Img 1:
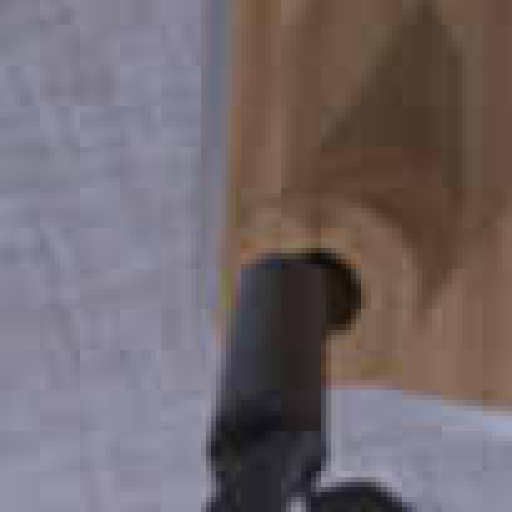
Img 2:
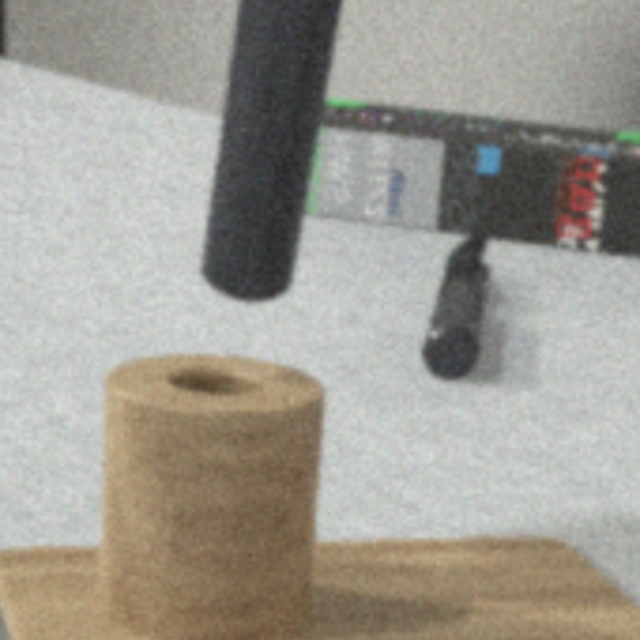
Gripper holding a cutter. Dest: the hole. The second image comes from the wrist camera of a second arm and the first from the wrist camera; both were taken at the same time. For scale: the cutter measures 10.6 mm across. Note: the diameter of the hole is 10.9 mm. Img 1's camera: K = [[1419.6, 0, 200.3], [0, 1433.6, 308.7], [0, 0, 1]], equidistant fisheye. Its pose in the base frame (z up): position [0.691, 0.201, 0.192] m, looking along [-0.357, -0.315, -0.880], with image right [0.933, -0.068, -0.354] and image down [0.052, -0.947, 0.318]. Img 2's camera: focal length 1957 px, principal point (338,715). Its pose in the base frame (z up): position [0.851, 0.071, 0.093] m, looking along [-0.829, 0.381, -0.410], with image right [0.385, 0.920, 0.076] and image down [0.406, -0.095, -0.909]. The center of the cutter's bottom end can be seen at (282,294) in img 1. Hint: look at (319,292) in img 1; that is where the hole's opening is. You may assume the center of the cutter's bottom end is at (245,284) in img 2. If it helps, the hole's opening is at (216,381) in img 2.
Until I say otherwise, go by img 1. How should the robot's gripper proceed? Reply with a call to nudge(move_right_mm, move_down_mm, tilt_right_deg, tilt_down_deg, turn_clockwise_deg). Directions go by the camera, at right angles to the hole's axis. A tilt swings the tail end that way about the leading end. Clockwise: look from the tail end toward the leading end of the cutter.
nudge(1.4, 3.2, -16, 1, 0)
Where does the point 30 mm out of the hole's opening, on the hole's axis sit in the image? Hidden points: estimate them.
(238,383)
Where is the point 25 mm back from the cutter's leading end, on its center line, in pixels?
(274,374)
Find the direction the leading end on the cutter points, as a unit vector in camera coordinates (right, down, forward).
[0.08, -0.32, 0.94]
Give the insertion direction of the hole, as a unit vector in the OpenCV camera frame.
[0.35, -0.32, 0.88]
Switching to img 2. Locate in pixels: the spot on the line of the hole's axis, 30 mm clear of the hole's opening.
(230,111)
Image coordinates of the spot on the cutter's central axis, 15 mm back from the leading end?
(265,161)
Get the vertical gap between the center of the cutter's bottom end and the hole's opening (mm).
11
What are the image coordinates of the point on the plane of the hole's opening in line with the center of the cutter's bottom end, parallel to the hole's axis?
(239,377)
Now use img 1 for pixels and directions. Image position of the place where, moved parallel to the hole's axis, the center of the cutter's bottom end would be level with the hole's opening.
(309,266)
